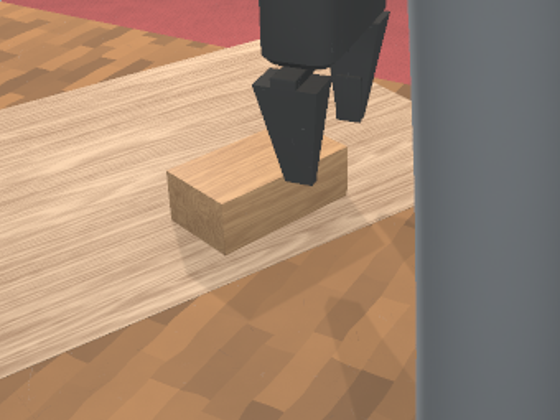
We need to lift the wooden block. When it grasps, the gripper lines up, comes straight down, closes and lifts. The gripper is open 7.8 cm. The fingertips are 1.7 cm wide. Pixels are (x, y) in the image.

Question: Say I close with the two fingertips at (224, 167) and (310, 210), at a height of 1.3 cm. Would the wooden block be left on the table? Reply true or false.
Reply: false
